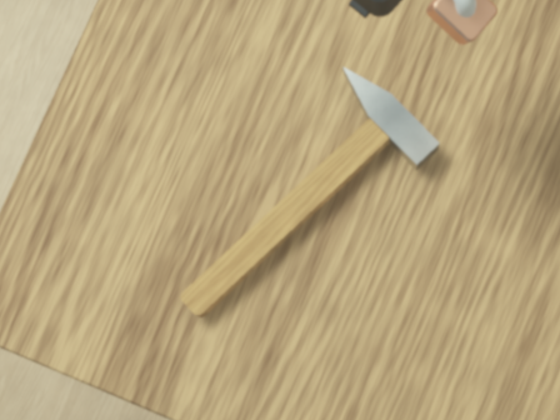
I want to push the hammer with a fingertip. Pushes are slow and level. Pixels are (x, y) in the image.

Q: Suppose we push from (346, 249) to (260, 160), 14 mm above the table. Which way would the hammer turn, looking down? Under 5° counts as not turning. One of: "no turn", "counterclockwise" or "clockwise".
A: clockwise
